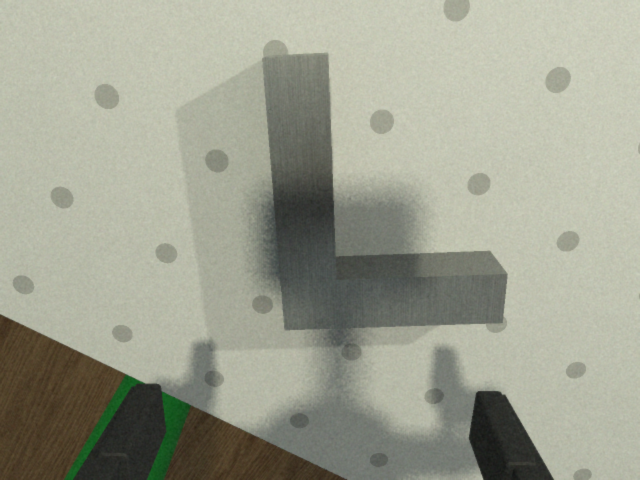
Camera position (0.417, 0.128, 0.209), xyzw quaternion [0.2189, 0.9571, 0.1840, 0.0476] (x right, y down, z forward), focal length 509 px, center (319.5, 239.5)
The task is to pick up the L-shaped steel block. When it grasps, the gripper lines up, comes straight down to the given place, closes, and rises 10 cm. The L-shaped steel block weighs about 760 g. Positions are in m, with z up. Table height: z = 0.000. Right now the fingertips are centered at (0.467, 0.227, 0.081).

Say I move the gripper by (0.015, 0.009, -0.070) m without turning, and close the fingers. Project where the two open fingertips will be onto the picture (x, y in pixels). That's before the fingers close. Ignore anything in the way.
(191, 330) and (405, 334)

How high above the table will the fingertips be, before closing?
0.011 m

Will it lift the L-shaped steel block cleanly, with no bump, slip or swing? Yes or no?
No

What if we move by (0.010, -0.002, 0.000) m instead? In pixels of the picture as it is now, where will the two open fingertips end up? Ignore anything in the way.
(135, 414) and (440, 421)

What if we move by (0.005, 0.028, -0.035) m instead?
(217, 404) and (460, 410)

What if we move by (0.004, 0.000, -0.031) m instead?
(179, 355) and (439, 361)
